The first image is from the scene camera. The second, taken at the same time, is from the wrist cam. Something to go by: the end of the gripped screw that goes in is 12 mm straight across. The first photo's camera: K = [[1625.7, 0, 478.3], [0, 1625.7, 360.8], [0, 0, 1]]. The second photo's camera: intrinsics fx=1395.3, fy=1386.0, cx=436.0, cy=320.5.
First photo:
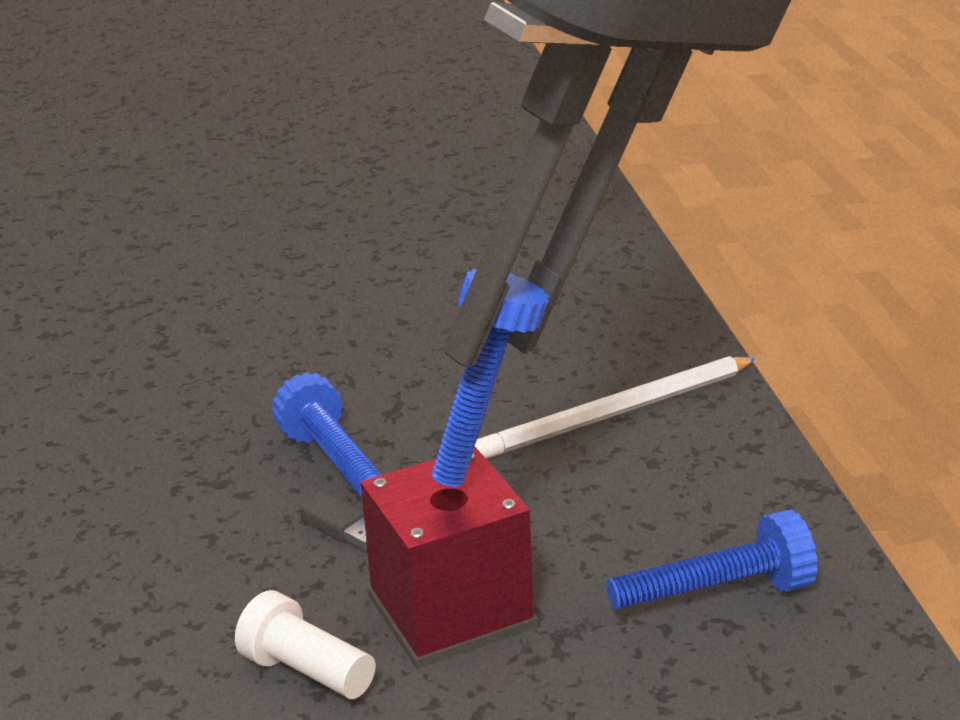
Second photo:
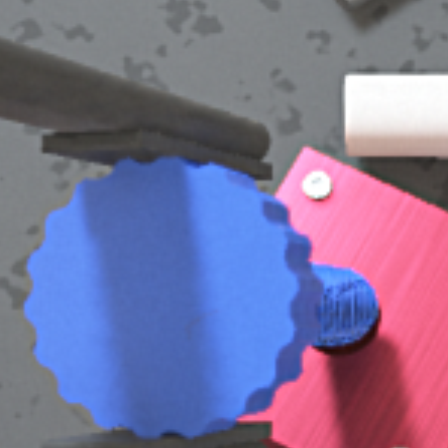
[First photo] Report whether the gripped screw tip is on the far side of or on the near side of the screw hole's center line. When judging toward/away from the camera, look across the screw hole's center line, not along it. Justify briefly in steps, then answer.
The first photo: bottom at (447, 479), screw hole at (448, 499)
The second photo: bottom at (340, 305), screw hole at (338, 316)
Let g be the gap along the axis, d the offset away from the first photo's camera, and s the offset to the right in the first photo
s ≈ -0.1 mm
In the first photo it looks 7.0 mm out along the axis: 0.81 g + 0.59 d = 7.0
In the second photo it looks 1.5 mm out along the axis: 0.34 g - 0.85 d - 0.41 s = 1.5
Solving: g = 7.7 mm, d = 1.3 mm
=> Far side

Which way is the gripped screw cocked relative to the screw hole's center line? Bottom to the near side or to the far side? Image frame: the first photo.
Near side
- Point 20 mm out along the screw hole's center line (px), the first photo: (445, 452)
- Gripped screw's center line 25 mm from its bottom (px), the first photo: (466, 416)
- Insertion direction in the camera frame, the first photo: [0.04, 0.85, 0.52]
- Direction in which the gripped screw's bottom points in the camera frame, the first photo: [-0.28, 0.89, 0.36]
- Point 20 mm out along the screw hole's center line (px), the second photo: (326, 271)
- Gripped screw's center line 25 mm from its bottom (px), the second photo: (295, 303)
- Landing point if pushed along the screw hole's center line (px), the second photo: (345, 321)
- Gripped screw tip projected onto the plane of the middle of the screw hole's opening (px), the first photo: (448, 497)
